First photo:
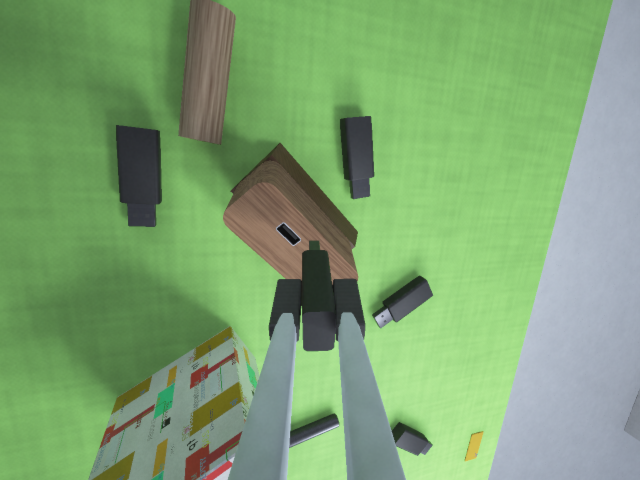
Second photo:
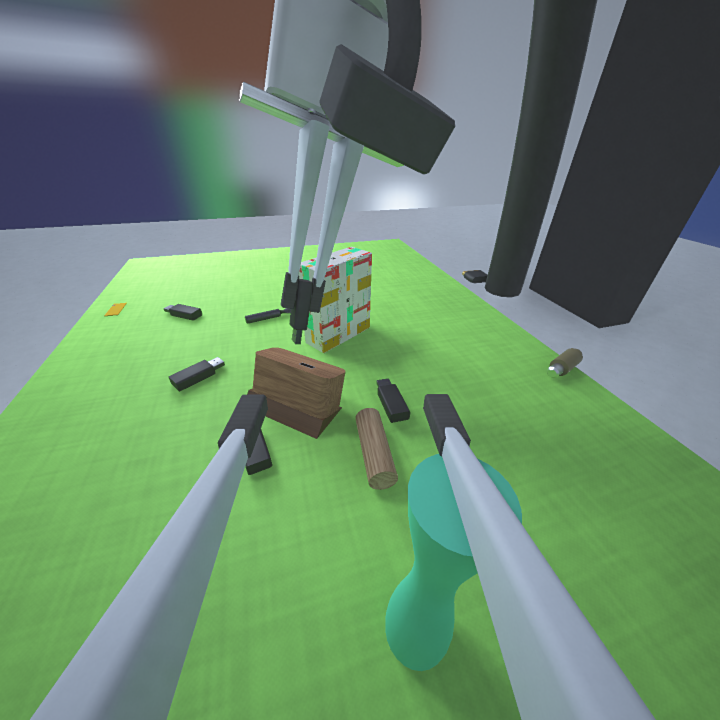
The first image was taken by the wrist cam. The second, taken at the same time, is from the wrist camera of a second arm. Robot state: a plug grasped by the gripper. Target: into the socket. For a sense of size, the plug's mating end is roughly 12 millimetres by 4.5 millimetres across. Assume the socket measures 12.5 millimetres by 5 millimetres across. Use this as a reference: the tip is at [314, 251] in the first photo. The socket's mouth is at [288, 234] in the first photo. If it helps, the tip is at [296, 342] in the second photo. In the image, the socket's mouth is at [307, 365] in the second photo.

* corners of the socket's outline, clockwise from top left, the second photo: [298, 364], [302, 362], [315, 367], [311, 368]
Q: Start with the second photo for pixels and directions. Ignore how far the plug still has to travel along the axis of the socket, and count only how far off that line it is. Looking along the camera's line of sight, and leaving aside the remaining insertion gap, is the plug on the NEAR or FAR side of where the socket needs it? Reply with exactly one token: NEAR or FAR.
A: NEAR
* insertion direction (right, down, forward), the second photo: [-0.18, 0.94, 0.29]
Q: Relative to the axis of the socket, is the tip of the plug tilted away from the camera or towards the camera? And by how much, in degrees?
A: 0.0°
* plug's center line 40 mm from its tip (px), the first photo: [317, 315]
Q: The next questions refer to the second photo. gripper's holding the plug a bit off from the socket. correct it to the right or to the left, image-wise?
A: to the right
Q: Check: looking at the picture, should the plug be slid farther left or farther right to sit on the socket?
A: Farther right
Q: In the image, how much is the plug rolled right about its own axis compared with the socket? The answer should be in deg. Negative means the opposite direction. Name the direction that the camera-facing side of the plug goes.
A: -39.7
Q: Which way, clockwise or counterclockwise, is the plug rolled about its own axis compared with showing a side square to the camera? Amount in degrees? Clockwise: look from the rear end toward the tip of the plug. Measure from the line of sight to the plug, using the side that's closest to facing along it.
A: Unclear from this view: probably between 3.0° counterclockwise and 33.0° counterclockwise. A closer look or another angle would help.
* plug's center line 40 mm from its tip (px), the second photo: [302, 290]
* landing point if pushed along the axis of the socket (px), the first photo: [312, 230]
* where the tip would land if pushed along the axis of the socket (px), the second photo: [293, 365]
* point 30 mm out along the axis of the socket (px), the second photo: [312, 329]
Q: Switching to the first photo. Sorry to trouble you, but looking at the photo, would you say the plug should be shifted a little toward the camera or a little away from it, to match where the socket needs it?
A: away
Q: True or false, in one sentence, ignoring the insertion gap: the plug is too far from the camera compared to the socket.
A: False, it is not too far from the camera.
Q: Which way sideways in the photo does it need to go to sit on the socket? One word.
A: left
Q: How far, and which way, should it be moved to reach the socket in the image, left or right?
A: 11.9 mm left
